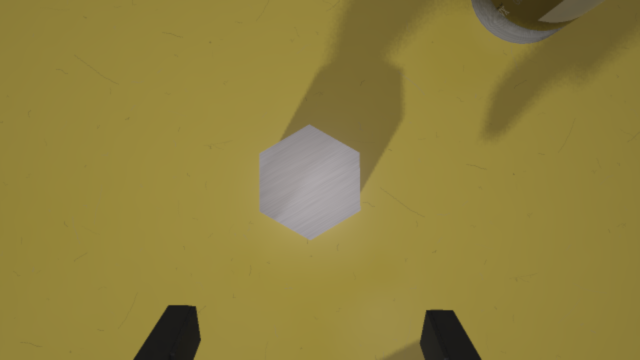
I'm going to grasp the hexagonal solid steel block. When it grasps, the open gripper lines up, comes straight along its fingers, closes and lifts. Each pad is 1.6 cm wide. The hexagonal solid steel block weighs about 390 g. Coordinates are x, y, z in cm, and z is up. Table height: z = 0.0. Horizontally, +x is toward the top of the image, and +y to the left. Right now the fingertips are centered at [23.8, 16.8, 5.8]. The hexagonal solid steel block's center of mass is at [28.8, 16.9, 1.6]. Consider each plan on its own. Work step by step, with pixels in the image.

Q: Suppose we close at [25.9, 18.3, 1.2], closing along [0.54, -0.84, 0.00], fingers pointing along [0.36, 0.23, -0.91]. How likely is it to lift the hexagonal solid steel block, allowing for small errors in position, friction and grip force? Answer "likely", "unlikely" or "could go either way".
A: Open fingertips: [212, 288] and [348, 201]
Their height above the table: 1.2 cm
Way in: a finger hits the hexagonal solid steel block at [360, 210].
Answer: unlikely

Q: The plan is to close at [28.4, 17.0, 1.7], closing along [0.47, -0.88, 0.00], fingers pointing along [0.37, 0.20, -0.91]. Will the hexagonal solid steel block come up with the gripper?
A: Open fingertips: [233, 230] and [379, 152]
Their height above the table: 1.7 cm
Way in: clear.
The fingers overlap it by 1.9 cm from their tips.
Width at the pads: 4.9 cm
Once gripped, the pads press on it head-on.
Weight: about 390 g
Center of mass: [310, 182]
The pads can hold that.
Answer: Yes

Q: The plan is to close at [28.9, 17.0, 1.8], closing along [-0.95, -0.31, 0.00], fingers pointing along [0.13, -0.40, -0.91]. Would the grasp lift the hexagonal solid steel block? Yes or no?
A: Open fingertips: [281, 103] and [332, 260]
Their height above the table: 1.8 cm
Way in: clear.
The fingers overlap it by 1.8 cm from their tips.
Width at the pads: 4.6 cm
Once gripped, the pads press on it about 5° from head-on.
Weight: about 390 g
Center of mass: [310, 182]
The pads can hold that.
Answer: Yes

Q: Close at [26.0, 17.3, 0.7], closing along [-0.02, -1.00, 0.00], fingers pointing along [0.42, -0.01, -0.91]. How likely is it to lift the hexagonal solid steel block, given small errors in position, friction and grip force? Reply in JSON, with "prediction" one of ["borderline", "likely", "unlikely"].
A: Open fingertips: [223, 238] and [379, 242]
Their height above the table: 0.7 cm
Way in: clear.
The fingers overlap it by 0.8 cm from their tips.
They only catch its edge, so the first finger pushes it aside.
Answer: {"prediction": "unlikely"}

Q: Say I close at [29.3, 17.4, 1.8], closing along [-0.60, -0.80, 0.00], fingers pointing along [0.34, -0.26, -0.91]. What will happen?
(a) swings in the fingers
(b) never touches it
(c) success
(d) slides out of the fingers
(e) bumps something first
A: Open fingertips: [233, 121] and [365, 222]
Their height above the table: 1.8 cm
Way in: clear.
The fingers overlap it by 1.8 cm from their tips.
Width at the pads: 4.8 cm
Once gripped, the pads press on it head-on.
Weight: about 390 g
Center of mass: [310, 182]
The pads can hold that.
Answer: c
